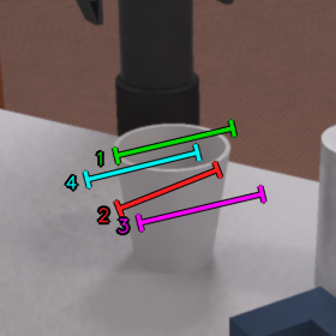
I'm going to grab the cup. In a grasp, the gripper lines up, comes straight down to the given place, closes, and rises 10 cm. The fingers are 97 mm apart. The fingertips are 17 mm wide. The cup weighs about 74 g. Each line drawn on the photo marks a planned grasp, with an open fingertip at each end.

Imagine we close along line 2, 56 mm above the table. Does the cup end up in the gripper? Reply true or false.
true
